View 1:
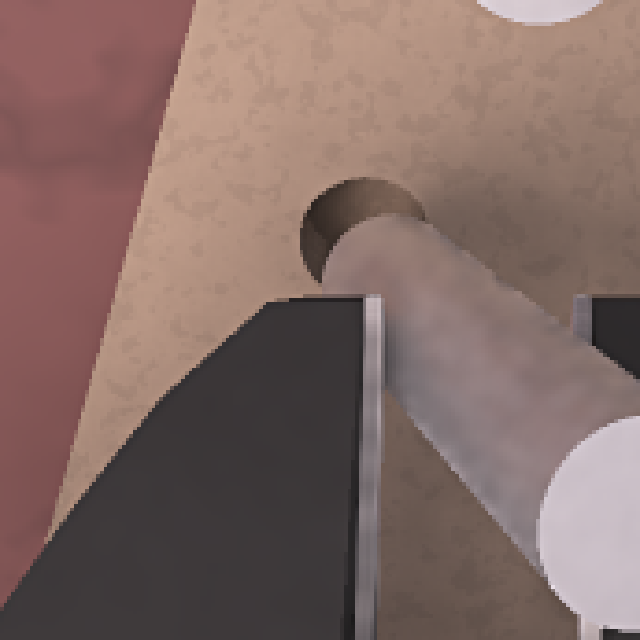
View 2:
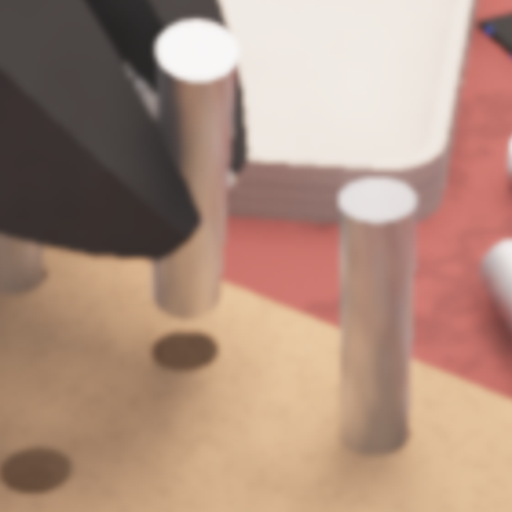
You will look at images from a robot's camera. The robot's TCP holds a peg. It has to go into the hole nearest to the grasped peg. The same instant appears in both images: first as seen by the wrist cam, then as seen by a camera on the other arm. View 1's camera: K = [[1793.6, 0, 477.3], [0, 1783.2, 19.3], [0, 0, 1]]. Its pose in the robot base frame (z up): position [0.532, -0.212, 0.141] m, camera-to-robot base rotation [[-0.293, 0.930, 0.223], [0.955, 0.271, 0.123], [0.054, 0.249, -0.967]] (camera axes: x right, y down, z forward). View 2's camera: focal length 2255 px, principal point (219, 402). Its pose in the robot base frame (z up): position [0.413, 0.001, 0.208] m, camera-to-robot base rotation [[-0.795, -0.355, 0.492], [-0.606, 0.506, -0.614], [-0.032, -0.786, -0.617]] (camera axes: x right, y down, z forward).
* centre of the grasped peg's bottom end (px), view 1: (390, 283)
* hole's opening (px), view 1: (365, 239)
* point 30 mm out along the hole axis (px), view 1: (362, 424)
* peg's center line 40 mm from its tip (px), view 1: (585, 468)
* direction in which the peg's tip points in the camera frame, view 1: [-0.28, -0.08, 0.96]
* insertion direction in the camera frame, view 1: [-0.05, -0.25, 0.97]
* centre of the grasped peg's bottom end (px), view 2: (186, 292)
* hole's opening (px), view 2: (185, 350)
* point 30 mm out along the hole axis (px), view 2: (176, 174)
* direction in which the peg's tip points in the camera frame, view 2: [-0.04, 0.59, 0.81]
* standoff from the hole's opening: 11.7 mm
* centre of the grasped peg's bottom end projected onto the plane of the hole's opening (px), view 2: (189, 359)
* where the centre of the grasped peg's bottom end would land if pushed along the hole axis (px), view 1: (389, 222)

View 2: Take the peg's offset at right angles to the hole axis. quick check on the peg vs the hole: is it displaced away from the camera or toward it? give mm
toward the camera, 2.2 mm

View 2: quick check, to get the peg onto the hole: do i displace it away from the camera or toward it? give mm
away from the camera, 2.2 mm

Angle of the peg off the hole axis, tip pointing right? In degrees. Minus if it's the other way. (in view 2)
-4

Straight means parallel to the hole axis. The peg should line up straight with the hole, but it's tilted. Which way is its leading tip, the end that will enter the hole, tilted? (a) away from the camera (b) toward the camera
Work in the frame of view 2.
a
